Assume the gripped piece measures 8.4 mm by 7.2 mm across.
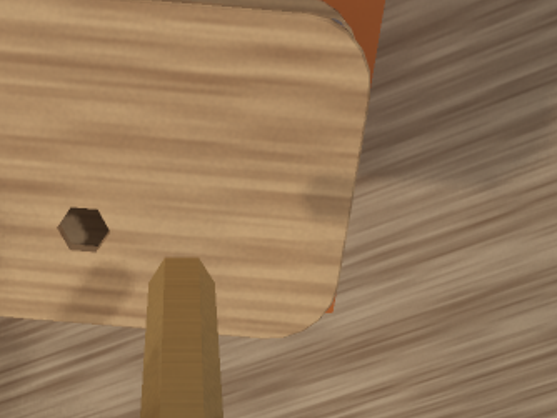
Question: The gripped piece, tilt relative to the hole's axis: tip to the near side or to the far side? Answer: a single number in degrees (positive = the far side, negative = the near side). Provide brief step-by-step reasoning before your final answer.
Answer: If it were straight, the gripped piece would be seen about 26° from end-on
It's seen about 28° from end-on
Its rear end leans 28 - 26 = 2° to the far side, so its tip points to the near side
Answer: -2

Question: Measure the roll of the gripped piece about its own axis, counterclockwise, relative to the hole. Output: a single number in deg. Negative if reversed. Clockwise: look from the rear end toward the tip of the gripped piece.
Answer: +4

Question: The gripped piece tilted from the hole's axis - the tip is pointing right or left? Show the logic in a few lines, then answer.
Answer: Tip at (181, 281)
20 mm back along its center line: (181, 367)
If it were straight, that would be at (173, 362)
The difference has a component of 9.3 px right
At about 9.2 px/mm, that's 9.3 / 9.2 = 1.0 mm
Its rear end leans asin(1.0 / 20) = 3° that way, so its tip points left
Answer: Left

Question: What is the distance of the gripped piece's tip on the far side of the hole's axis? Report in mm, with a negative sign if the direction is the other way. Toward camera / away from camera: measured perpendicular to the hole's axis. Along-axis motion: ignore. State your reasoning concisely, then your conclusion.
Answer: Tip at (181, 281), hole at (83, 230)
Gap along the axis ≈ 31.9 mm
Pushed straight in, it lands at (190, 191)
Its miss has a component of 62.0 px to the near side
Scale that way ≈ 5.85 px/mm
Offset = 62.0 / 5.85 = 10.6 mm
Answer: -10.6

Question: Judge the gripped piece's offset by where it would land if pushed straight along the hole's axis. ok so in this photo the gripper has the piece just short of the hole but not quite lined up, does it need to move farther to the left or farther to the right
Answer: farther to the left

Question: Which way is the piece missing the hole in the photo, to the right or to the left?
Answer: It's missing it to the right.

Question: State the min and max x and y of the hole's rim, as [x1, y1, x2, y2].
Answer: [58, 207, 109, 252]

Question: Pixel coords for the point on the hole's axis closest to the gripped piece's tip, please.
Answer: (50, 325)

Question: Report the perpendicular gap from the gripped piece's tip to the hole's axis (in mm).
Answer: 18.5 mm
